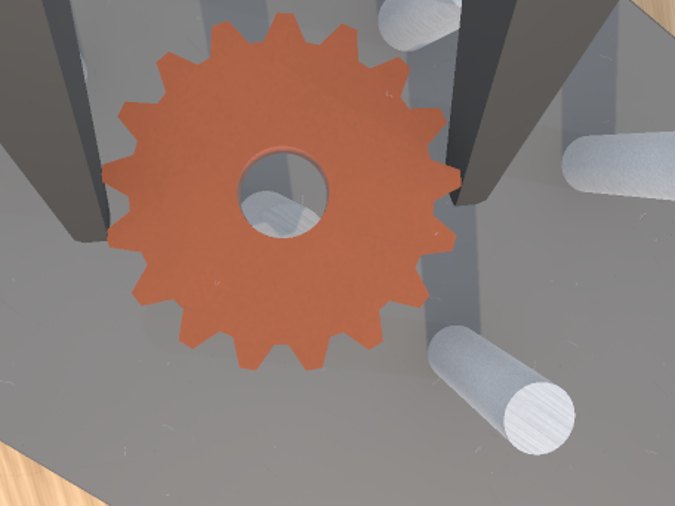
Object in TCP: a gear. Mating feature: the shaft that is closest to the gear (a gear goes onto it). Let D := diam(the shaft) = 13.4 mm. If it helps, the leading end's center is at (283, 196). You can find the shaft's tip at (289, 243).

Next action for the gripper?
Swing the gear's back end 6° right and 7° down in the image, pivoting on its leading end. Move the gear 1 mm right and 8 mm down in the image. Then push it straight on.

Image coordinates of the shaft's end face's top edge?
(288, 203)

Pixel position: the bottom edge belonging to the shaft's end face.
(289, 283)

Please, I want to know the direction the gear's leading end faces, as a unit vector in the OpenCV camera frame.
[-0.05, 0.02, 1.00]

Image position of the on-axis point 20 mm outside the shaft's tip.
(303, 258)

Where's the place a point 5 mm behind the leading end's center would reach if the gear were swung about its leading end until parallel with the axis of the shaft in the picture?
(286, 198)

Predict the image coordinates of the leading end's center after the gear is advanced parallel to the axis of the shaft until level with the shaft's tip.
(279, 194)

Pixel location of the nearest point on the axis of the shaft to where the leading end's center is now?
(293, 247)

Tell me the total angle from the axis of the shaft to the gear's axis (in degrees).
9°
